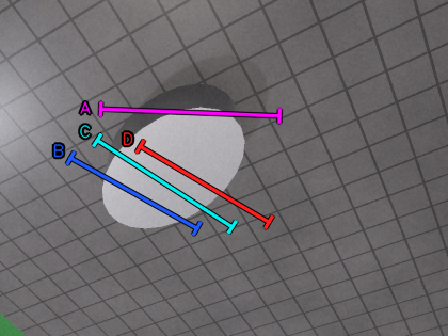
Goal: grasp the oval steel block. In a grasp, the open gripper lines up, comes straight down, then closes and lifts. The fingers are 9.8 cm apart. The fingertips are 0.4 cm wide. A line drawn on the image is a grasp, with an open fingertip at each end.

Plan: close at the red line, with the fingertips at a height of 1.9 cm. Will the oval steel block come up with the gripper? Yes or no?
No
